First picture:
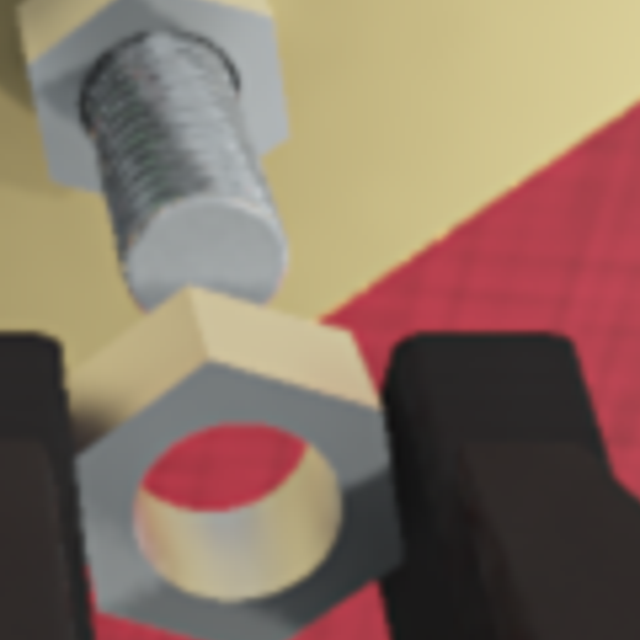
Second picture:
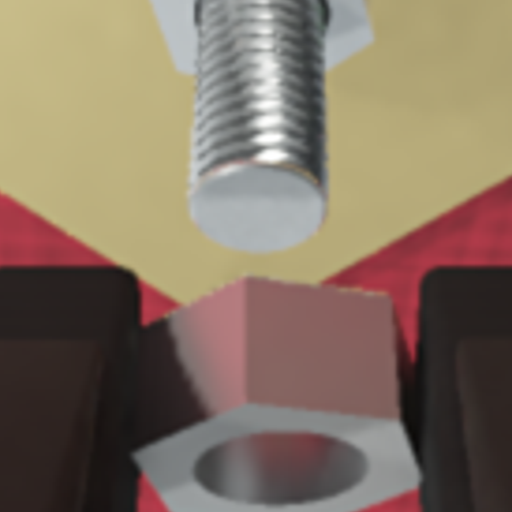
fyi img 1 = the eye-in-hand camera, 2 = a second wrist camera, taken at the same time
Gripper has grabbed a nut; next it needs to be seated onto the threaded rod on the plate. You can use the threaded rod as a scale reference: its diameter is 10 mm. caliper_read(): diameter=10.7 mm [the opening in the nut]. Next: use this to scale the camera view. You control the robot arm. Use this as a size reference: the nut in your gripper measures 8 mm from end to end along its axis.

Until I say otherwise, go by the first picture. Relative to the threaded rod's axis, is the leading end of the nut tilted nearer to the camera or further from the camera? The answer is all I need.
further
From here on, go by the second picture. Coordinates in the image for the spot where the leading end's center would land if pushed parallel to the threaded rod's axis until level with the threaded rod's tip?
[279, 190]
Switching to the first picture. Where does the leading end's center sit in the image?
[213, 429]
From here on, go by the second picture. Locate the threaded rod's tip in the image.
[258, 211]
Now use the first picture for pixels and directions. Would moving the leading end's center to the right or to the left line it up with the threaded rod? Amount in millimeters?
2 mm right
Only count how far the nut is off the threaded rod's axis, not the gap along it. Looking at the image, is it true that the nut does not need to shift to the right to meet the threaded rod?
No
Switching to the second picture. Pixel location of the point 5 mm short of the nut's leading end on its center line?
[280, 416]
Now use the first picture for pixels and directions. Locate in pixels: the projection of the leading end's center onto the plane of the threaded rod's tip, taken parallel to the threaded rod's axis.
[179, 298]
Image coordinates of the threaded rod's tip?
[206, 267]
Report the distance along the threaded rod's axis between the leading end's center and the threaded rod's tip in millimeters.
13 mm
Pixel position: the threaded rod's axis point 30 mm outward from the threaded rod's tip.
[303, 612]
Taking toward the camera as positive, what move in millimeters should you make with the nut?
2 mm
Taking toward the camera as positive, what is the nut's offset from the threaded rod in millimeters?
-2 mm
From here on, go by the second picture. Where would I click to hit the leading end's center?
[278, 343]
